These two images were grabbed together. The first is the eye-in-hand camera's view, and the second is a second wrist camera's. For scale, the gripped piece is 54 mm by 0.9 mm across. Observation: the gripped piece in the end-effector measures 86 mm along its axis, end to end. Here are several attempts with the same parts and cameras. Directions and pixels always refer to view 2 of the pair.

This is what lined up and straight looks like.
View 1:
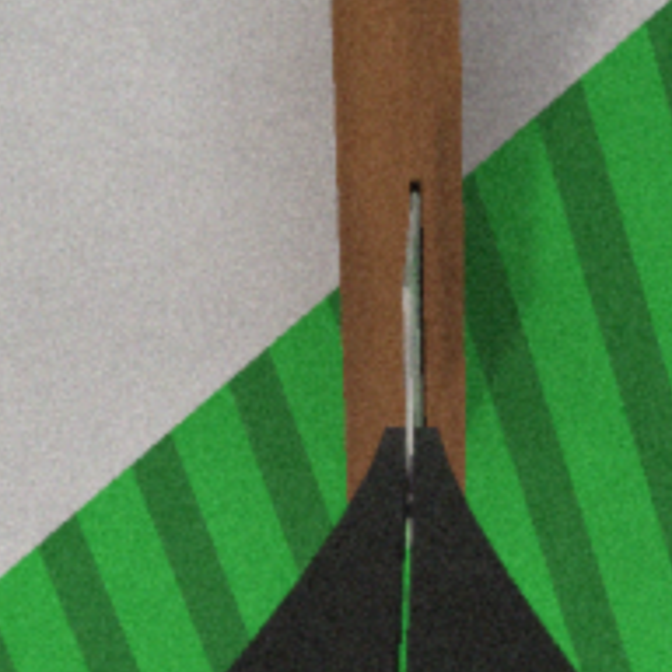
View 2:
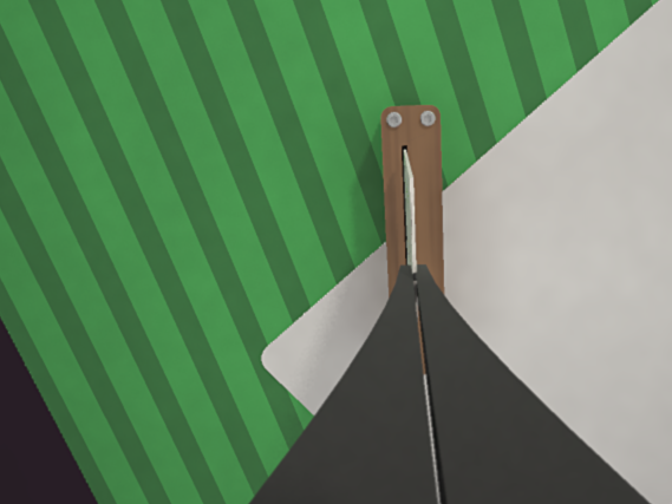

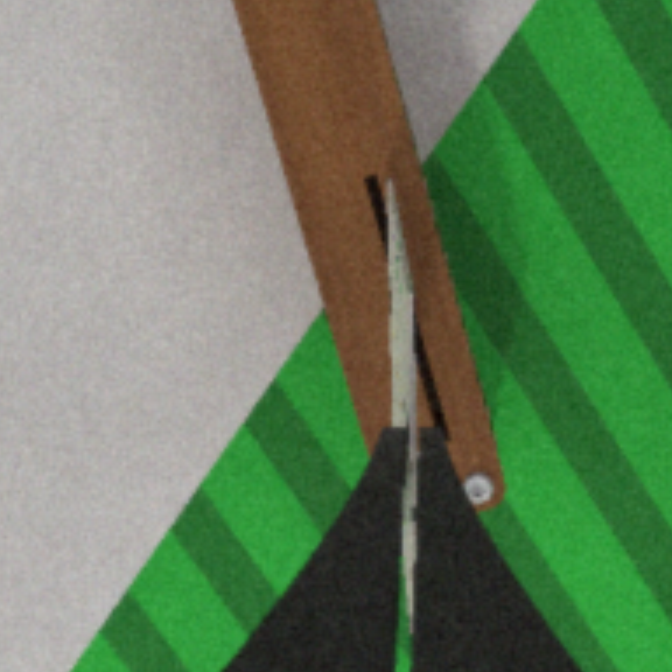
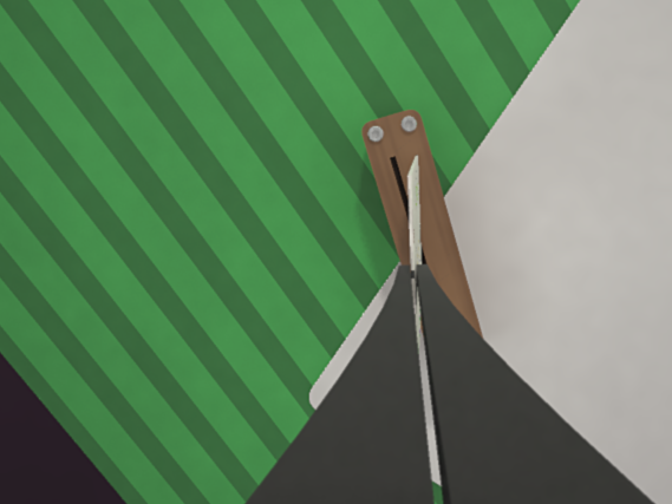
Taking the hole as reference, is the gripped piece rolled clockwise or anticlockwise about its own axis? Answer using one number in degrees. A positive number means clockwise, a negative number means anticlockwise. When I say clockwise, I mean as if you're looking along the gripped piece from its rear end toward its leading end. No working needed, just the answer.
+14

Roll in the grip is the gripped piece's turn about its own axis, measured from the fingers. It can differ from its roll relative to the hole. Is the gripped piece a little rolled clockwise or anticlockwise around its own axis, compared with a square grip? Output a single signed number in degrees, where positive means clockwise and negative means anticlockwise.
0
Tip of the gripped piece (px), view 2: [418, 220]

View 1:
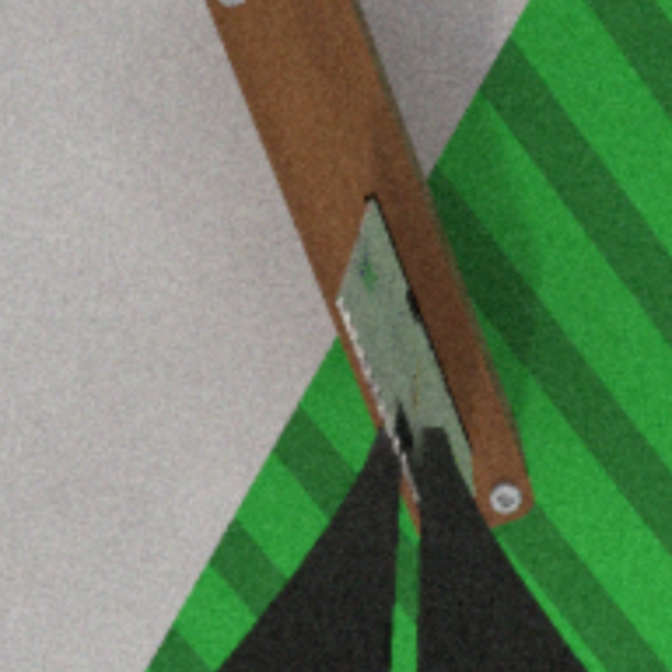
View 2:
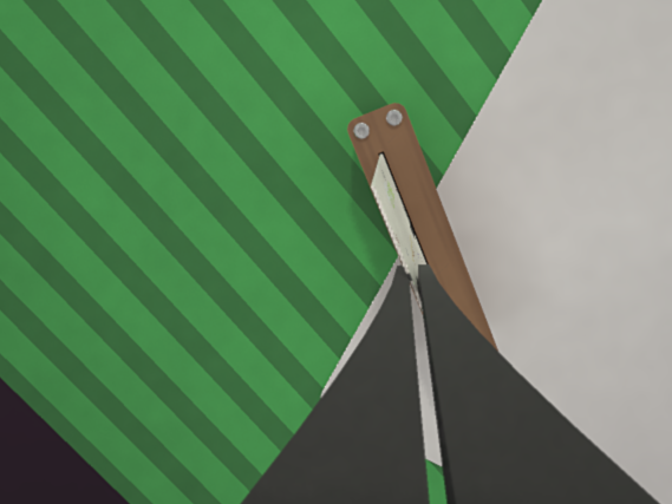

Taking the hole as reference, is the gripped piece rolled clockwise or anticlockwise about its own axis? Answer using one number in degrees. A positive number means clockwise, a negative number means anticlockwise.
0

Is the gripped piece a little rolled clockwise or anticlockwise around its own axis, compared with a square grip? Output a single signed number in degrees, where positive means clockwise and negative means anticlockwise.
-19
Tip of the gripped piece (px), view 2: [405, 214]
